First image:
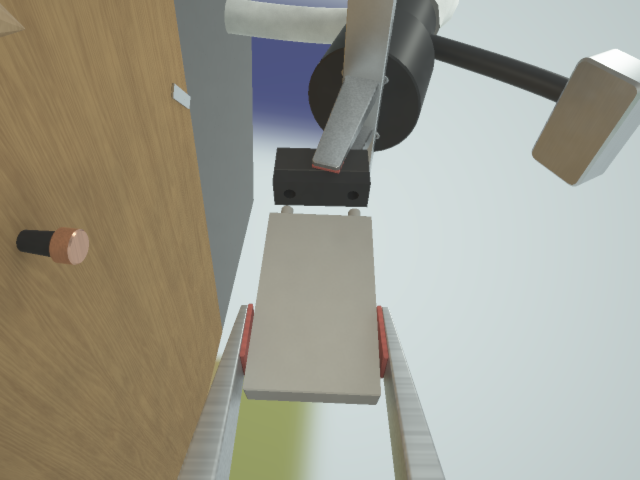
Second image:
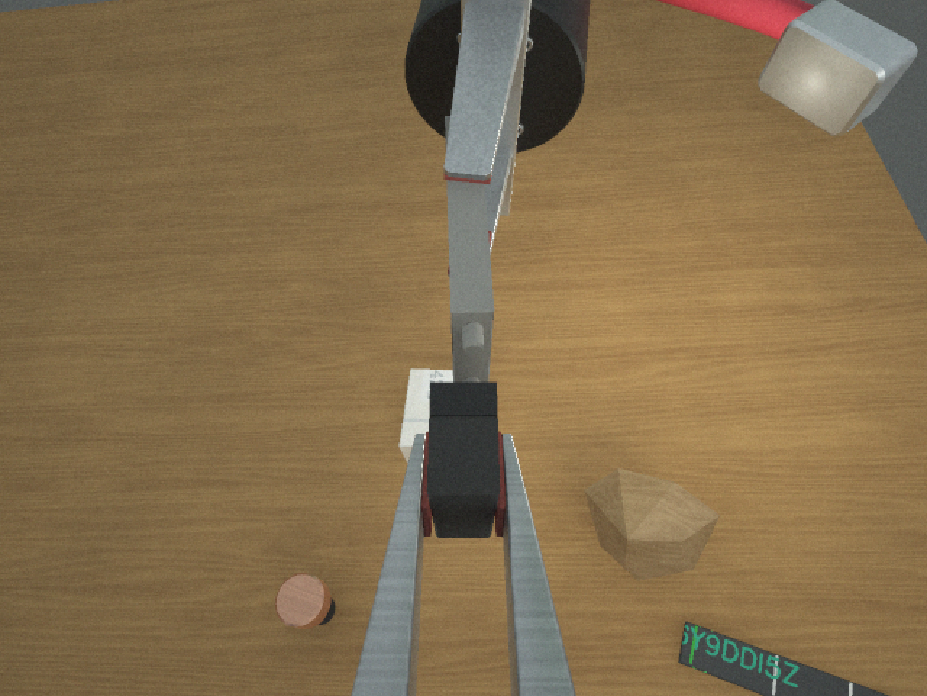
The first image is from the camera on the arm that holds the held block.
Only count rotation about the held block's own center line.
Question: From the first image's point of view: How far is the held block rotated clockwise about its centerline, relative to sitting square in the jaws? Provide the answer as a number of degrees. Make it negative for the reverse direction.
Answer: 0.0
